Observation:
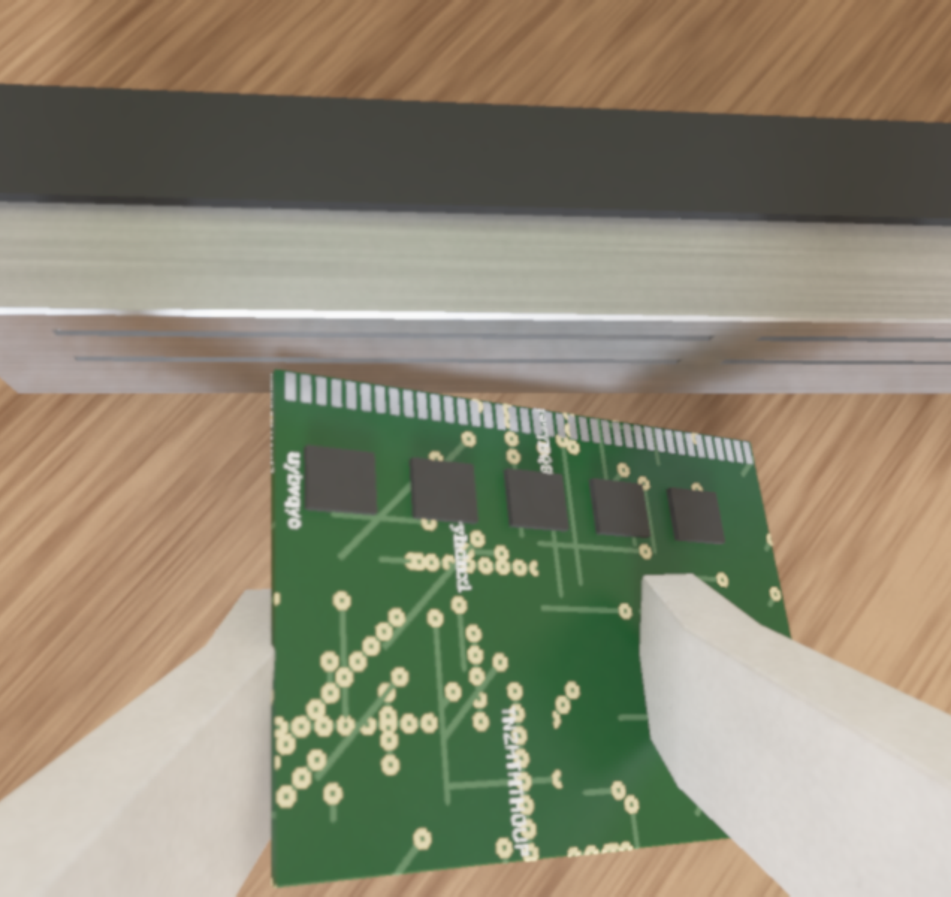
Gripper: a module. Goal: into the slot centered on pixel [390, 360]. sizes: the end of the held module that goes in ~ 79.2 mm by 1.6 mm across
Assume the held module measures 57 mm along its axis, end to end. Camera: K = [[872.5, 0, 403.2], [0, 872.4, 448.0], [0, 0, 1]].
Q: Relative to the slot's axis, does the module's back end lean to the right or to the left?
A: Right
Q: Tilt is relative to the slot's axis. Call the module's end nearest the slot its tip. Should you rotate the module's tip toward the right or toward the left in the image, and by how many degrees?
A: Toward the right, 2°
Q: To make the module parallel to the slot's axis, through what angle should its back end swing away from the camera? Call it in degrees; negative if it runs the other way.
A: 9
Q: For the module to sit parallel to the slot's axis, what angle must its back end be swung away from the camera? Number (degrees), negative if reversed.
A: 9
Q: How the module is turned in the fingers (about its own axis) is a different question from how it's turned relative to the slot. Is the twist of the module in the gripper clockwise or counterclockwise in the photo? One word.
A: clockwise
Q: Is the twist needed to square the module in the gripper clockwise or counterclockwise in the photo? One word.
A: counterclockwise
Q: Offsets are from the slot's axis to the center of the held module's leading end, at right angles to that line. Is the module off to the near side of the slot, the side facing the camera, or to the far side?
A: far
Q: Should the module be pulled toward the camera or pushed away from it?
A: pulled
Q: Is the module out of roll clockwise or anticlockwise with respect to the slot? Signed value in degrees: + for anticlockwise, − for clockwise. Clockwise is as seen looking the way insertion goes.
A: -19
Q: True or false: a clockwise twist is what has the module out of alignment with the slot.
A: True
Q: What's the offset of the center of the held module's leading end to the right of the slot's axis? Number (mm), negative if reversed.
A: 20
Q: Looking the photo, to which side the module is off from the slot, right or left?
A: Right
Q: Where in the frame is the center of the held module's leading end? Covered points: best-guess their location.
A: (541, 411)
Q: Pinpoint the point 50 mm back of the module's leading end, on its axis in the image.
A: (587, 789)
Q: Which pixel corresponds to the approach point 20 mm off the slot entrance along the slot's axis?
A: (394, 511)
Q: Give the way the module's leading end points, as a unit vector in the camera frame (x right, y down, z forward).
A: [-0.05, -0.93, 0.35]
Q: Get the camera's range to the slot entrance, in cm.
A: 11.5 cm
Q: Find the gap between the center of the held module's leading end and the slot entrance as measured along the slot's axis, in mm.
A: 5 mm
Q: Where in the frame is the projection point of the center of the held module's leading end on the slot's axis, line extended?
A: (391, 396)
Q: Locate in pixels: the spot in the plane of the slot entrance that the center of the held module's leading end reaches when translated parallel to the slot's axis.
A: (539, 377)
